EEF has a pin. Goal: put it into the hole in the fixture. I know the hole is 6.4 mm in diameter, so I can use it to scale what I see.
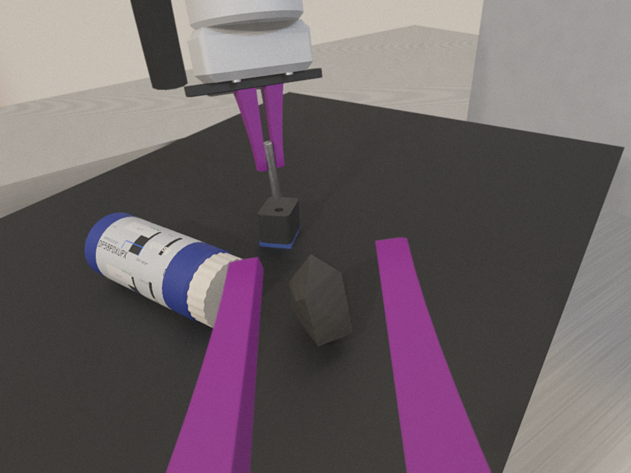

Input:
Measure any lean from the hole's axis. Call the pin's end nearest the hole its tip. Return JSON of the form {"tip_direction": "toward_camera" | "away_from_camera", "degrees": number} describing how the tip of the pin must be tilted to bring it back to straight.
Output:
{"tip_direction": "toward_camera", "degrees": 4.1}
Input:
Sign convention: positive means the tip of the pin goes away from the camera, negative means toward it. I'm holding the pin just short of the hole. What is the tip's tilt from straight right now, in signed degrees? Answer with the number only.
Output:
4.1
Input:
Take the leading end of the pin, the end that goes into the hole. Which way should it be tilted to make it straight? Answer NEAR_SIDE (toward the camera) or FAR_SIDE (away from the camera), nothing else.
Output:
NEAR_SIDE
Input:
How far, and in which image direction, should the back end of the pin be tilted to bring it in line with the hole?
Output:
4.4° to the right
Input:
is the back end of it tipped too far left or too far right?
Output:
left
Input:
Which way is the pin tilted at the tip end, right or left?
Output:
Right
